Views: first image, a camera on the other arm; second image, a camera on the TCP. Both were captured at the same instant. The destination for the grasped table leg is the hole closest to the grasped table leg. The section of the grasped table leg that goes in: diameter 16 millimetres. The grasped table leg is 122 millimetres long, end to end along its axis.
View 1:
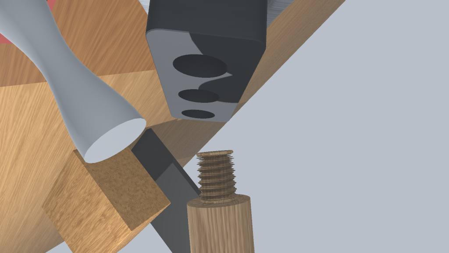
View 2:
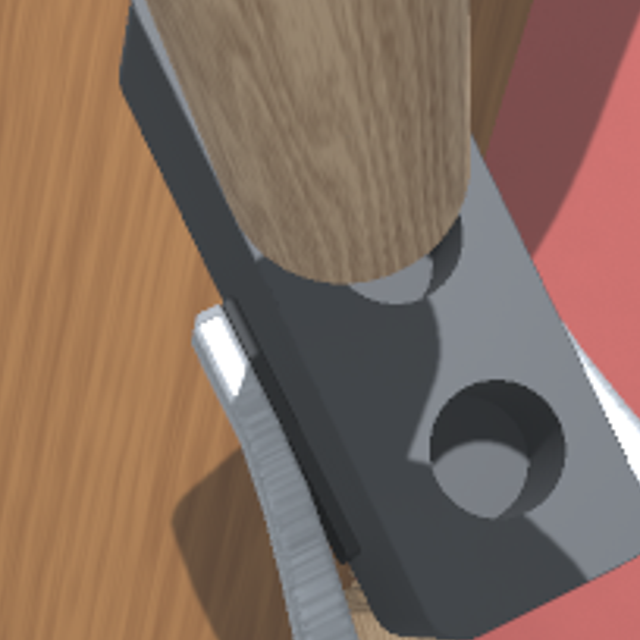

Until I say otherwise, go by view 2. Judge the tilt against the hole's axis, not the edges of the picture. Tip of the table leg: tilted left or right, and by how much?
Right by 11.9°
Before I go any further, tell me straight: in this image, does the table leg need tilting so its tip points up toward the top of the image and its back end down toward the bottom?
Yes
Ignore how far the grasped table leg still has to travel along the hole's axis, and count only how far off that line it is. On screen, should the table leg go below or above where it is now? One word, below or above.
above
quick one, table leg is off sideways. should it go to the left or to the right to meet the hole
to the right
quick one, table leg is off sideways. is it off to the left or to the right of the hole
to the left
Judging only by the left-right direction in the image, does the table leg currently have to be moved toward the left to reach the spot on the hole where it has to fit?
No
